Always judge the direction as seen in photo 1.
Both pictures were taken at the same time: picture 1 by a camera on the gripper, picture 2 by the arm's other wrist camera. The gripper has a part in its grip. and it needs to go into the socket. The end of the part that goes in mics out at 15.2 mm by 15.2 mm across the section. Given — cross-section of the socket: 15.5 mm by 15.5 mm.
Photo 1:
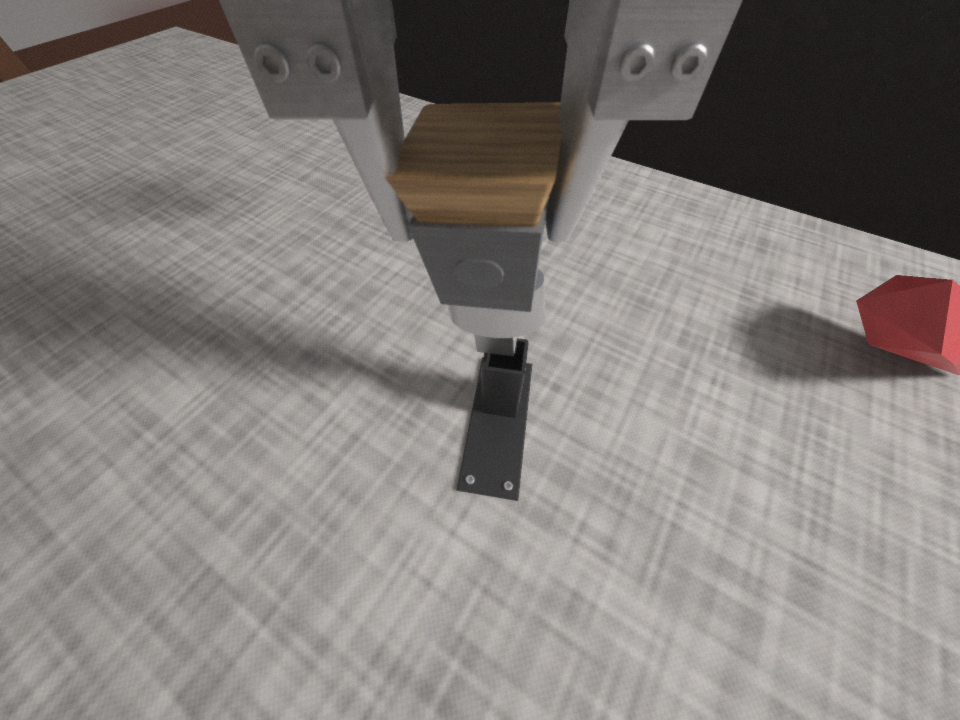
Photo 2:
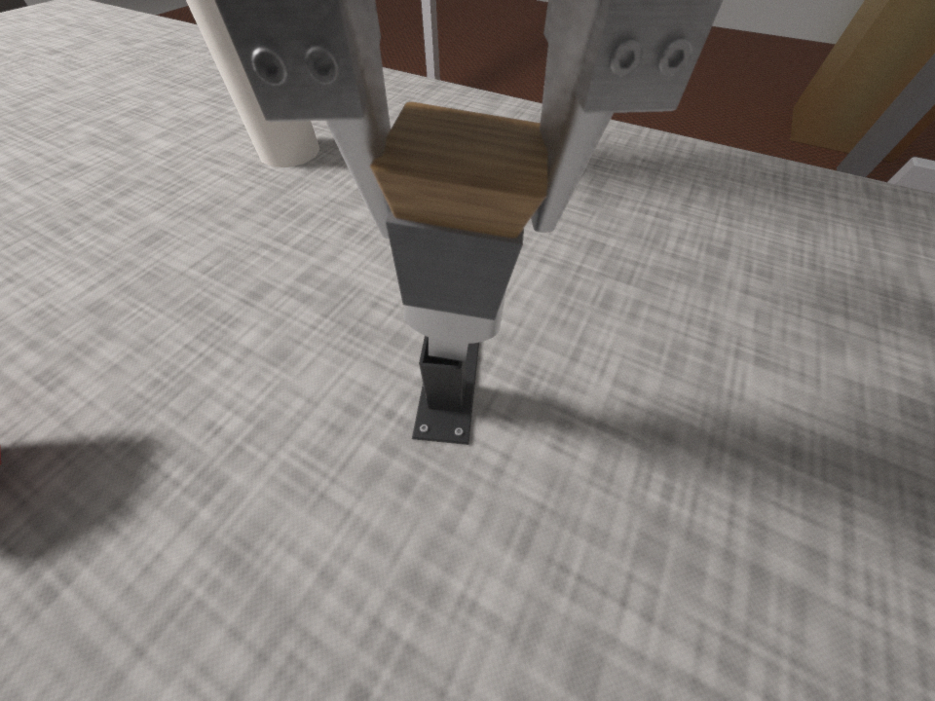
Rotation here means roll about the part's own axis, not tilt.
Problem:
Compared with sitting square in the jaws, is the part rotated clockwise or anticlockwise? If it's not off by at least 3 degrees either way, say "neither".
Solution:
Clockwise
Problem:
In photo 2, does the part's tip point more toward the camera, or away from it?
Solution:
Away
